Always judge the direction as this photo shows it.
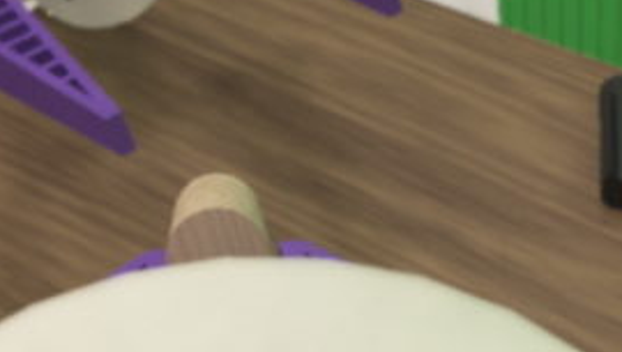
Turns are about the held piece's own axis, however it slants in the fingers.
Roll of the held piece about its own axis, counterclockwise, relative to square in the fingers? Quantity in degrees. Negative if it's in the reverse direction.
14
